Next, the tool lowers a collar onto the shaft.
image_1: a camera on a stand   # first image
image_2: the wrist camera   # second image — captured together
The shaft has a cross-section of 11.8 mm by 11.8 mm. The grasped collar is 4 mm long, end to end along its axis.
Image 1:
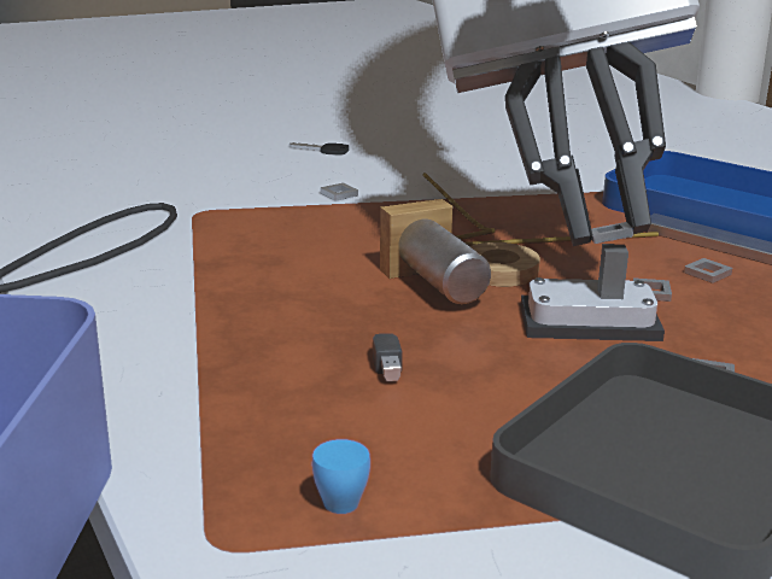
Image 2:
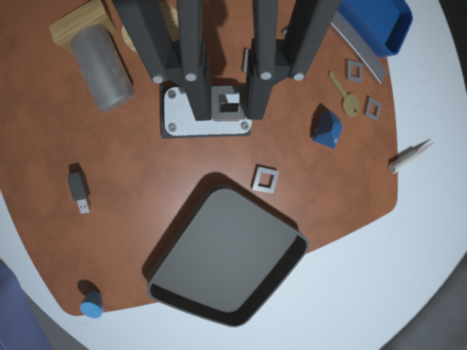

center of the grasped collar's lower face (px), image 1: [611, 236]
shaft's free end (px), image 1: [615, 248]
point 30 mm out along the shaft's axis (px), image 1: [621, 193]
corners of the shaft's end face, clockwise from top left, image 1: [602, 243], [624, 244], [628, 252], [605, 252]
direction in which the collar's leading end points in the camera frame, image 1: [0.21, 0.96, 0.20]
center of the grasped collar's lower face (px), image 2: [228, 104]
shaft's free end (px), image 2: [230, 112]
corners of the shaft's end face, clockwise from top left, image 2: [220, 102], [239, 102], [239, 121], [220, 121]
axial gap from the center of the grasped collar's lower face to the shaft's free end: 4.3 mm
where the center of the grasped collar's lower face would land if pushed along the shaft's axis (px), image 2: [227, 104]
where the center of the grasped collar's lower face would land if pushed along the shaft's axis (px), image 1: [610, 244]
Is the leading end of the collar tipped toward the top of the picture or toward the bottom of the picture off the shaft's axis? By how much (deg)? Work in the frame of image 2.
down, 11°
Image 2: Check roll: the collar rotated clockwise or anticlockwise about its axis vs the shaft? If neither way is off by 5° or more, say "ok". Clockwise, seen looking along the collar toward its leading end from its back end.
ok
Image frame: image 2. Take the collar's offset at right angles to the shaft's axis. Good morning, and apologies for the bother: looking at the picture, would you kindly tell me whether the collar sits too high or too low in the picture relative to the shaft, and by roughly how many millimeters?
Too high, by 4.8 mm
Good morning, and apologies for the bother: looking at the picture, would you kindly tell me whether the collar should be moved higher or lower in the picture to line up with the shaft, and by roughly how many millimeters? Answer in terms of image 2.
Lower, by 4.8 mm
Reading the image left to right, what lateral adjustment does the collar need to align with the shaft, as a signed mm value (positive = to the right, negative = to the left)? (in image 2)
+1.8 mm
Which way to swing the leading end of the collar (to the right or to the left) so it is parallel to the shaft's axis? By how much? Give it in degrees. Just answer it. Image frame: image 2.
left, 13°
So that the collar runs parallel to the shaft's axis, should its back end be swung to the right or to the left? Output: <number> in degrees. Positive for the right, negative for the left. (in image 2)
13
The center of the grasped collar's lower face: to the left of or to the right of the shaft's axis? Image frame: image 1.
left
